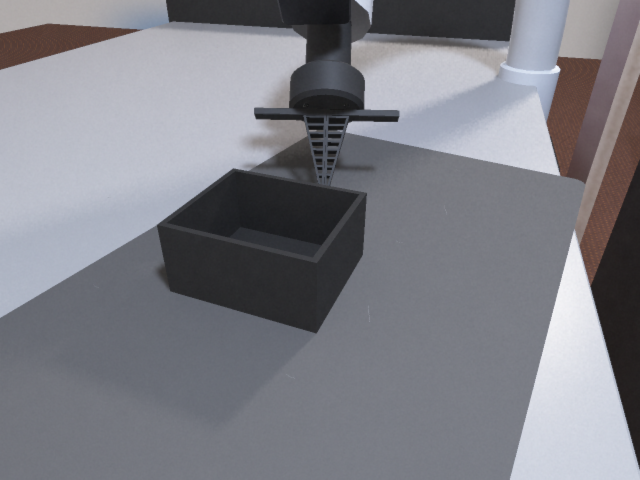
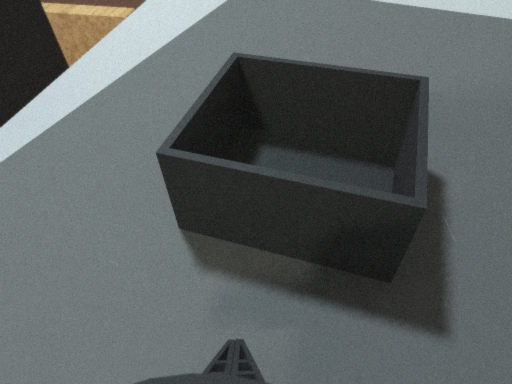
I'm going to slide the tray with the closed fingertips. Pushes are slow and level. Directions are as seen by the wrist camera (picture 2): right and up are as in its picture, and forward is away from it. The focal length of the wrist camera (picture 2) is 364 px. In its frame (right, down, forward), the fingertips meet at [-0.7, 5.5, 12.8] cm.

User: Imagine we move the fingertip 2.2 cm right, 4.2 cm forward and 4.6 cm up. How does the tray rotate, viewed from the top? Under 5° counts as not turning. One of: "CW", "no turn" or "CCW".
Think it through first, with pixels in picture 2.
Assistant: The push goes from [236, 347] to [287, 209].
In picture 2, it goes mostly up.
The center of mass is at [301, 162]. Projected to the push's height, it's at [301, 168].
The push's line passes through the center of mass.
Pushing up, through the center of mass, slides it with almost no turn.
Answer: no turn

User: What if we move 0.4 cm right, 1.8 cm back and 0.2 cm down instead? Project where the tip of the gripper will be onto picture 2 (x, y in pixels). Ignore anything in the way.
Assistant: [246, 379]

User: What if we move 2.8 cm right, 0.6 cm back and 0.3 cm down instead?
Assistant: [319, 365]

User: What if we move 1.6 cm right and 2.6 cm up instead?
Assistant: [282, 274]

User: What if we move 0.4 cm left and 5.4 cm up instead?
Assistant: [224, 194]
